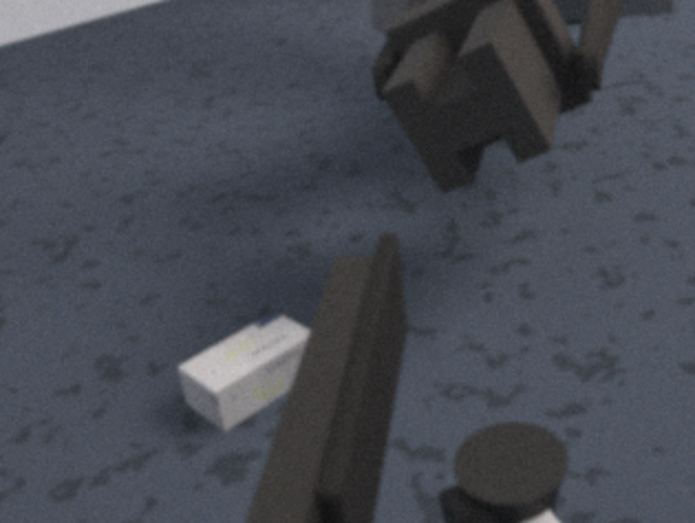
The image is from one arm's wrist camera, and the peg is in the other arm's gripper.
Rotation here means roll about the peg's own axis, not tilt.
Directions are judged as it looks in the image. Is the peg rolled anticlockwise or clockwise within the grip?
anticlockwise
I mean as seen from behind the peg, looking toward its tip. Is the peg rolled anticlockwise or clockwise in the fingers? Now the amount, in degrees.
clockwise, 22°
